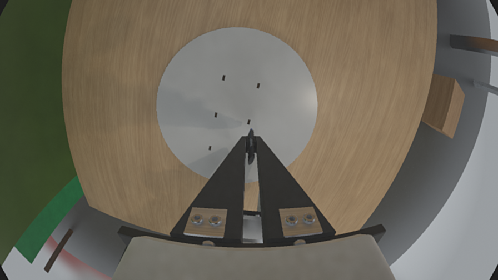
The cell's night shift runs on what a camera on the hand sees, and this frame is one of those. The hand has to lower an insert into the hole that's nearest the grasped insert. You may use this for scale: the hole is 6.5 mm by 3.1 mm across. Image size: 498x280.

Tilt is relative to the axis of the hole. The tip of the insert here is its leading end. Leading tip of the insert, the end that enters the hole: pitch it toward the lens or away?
Away
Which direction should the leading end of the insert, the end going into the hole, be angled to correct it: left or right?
left
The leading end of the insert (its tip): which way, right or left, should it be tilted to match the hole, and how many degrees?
Left, 3°
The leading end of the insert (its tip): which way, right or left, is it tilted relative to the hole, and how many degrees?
Right, 3°
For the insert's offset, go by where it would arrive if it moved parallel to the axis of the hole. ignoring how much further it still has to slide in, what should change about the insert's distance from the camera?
make it closer
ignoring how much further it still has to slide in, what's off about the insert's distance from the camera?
it's too far
